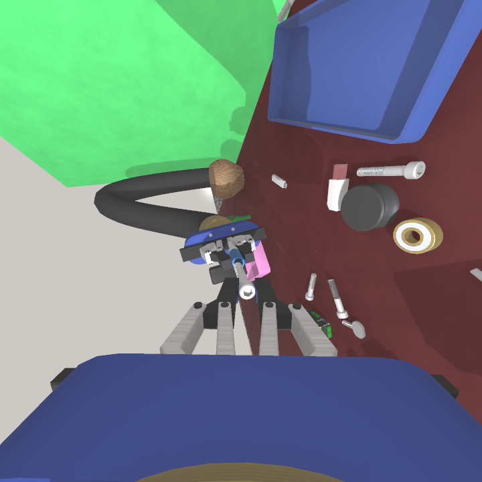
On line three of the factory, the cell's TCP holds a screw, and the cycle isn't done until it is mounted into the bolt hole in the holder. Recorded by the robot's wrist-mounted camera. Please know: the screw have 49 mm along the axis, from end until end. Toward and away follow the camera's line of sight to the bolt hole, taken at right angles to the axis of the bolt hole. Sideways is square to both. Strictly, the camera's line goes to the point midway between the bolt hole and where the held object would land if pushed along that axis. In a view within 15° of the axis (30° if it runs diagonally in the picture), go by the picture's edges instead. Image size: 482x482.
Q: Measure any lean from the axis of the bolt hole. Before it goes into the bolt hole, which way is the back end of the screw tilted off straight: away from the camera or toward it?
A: The back end is tilted 2° away from the camera.
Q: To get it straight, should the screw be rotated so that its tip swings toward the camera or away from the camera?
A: Away from the camera
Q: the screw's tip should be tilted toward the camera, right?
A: no
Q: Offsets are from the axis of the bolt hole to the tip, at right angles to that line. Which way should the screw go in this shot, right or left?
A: It should go right.
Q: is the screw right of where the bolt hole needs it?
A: no
